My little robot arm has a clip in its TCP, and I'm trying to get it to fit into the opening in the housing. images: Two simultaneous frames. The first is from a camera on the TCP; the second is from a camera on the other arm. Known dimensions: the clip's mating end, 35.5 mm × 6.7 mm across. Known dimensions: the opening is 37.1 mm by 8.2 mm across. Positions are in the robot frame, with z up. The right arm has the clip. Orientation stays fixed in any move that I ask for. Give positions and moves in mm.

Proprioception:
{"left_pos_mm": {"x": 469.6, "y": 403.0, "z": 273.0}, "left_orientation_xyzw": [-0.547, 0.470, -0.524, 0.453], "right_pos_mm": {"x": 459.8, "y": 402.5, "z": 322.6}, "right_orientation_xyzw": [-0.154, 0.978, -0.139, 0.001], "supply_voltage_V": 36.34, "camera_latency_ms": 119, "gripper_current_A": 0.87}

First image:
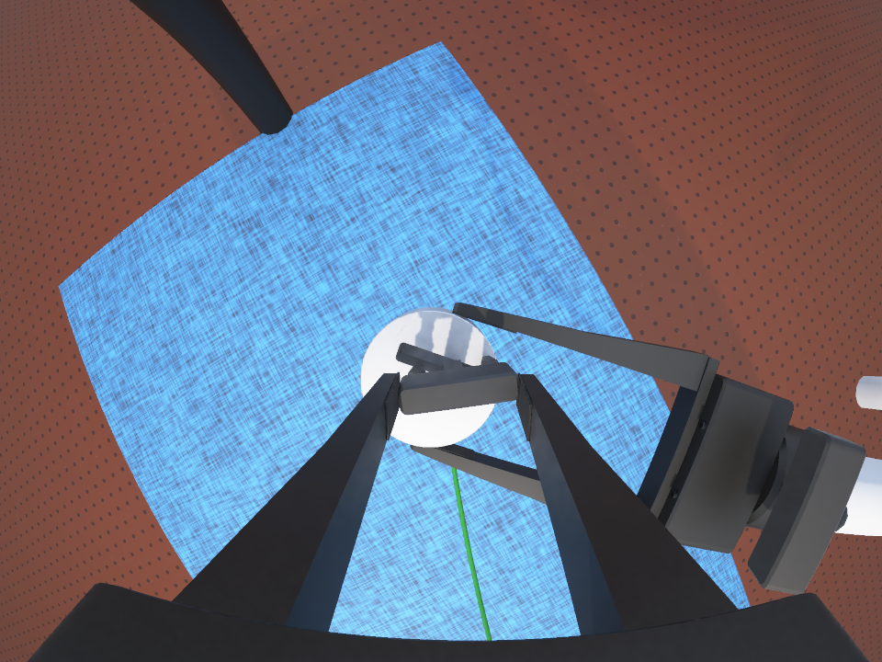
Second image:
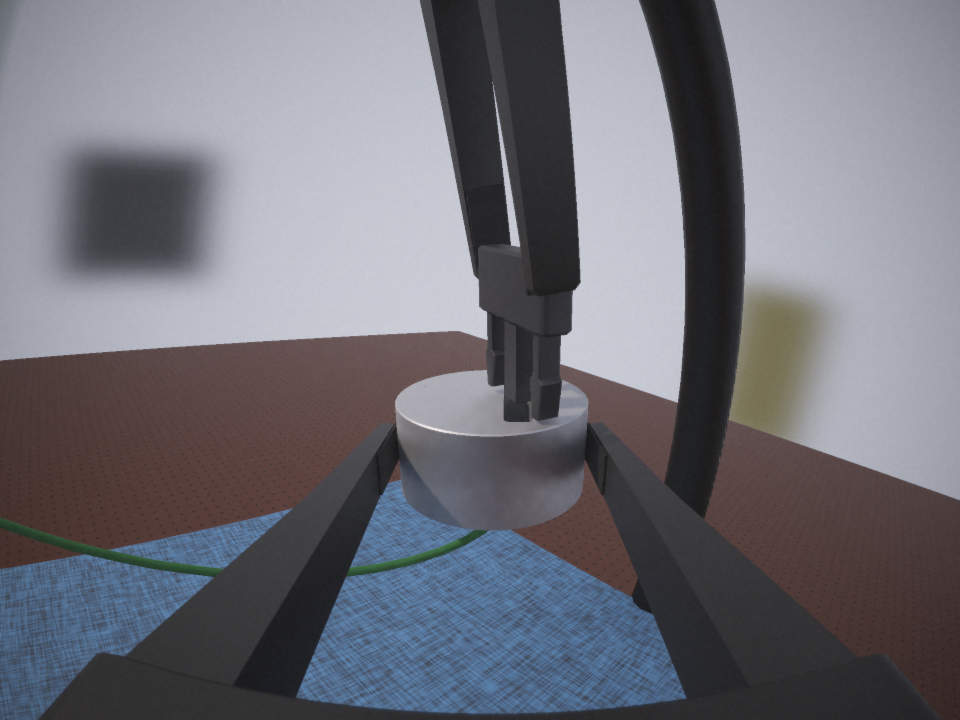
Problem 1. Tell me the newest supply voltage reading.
36.34 V
